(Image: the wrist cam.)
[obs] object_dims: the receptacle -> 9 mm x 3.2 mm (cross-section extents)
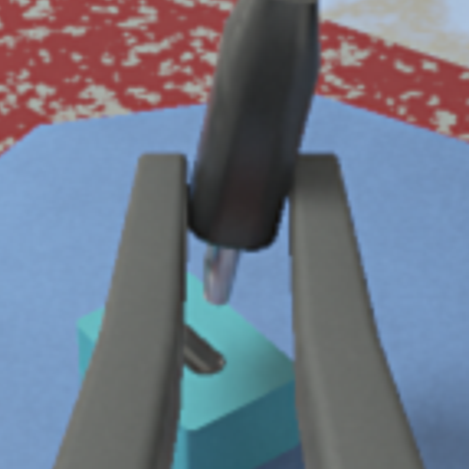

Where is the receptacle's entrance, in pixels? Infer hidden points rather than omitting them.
[187, 346]

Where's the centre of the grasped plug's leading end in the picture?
[216, 280]

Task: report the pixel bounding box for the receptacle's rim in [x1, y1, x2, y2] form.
[154, 320, 222, 373]

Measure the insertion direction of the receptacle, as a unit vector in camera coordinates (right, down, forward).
[-0.01, 0.81, 0.58]

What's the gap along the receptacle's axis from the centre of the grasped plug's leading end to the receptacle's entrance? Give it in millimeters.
8.9 mm

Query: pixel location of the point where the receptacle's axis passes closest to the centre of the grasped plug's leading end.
[187, 274]

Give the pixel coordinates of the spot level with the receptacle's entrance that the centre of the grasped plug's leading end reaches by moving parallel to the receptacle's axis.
[215, 353]

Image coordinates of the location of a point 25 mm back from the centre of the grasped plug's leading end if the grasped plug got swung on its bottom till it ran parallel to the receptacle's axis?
[216, 49]

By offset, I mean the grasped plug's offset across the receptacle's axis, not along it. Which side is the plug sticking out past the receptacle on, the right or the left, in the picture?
right

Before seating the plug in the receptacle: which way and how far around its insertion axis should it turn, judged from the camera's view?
counterclockwise 37.1°

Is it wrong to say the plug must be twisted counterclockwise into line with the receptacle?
No

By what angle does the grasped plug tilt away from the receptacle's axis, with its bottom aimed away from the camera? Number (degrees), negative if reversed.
-2.6

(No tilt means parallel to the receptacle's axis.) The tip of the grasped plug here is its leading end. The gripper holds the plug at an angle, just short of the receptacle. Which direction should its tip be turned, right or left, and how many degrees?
Right, 10.9 degrees

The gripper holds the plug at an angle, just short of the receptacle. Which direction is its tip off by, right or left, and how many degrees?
Left, 10.9 degrees

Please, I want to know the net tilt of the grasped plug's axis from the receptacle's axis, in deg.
11.2 deg
